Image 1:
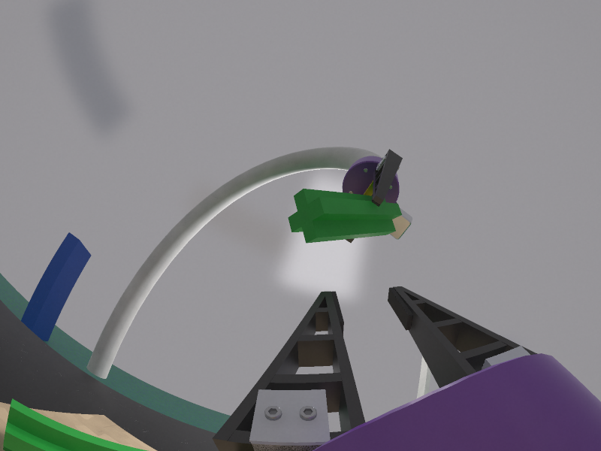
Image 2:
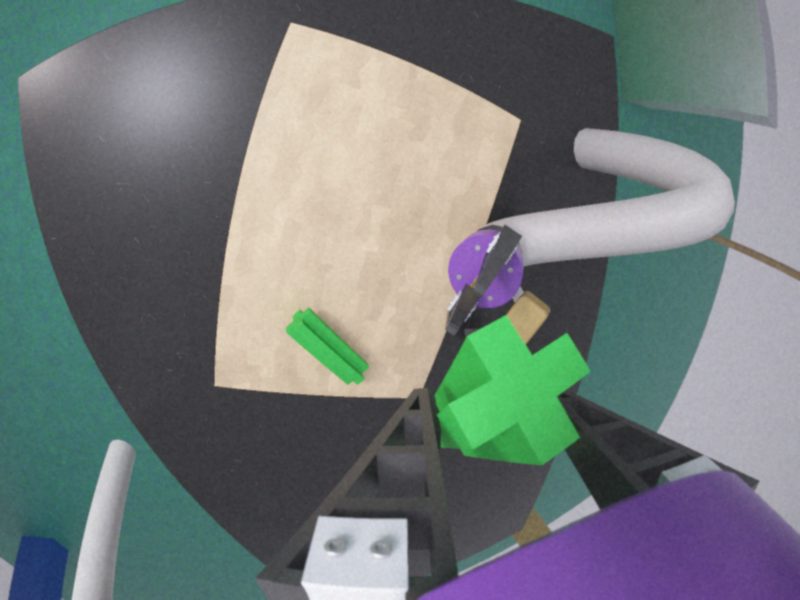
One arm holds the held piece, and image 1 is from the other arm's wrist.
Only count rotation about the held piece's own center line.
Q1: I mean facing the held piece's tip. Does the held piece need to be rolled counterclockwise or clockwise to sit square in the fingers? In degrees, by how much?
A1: 26° counterclockwise

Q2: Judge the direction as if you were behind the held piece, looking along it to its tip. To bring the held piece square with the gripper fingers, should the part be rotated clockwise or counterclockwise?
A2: Clockwise
